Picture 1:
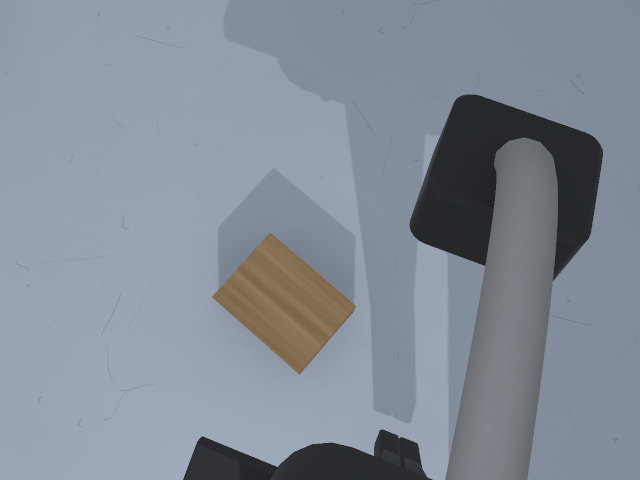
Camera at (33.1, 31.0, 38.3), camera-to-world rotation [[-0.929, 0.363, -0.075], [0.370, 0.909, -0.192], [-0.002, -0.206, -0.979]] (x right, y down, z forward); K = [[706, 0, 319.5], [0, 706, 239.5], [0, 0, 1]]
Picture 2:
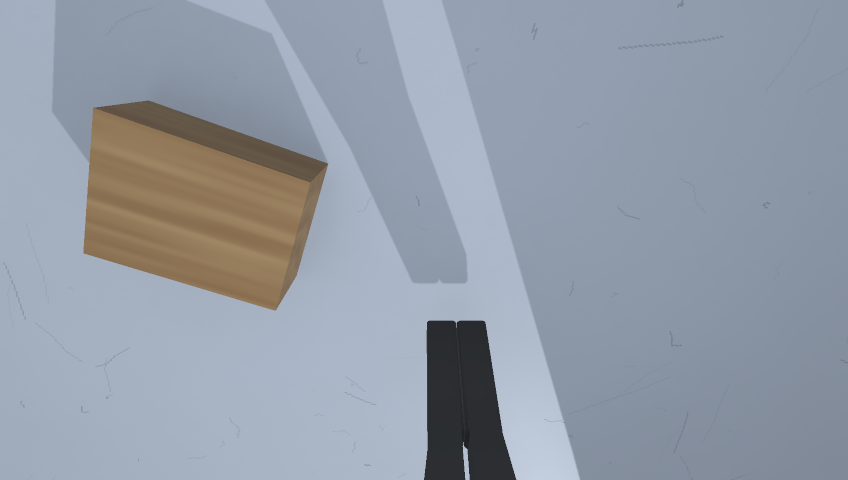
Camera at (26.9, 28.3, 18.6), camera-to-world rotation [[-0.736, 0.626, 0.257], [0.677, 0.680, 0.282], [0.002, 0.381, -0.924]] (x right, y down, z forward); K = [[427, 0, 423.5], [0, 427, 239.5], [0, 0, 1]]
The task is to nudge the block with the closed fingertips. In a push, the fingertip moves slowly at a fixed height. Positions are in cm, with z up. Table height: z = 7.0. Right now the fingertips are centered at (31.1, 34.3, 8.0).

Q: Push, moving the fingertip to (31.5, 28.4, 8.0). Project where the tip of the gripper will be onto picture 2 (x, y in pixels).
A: (293, 196)

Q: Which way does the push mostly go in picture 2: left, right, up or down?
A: left

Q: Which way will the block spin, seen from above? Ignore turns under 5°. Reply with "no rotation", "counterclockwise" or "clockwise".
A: counterclockwise
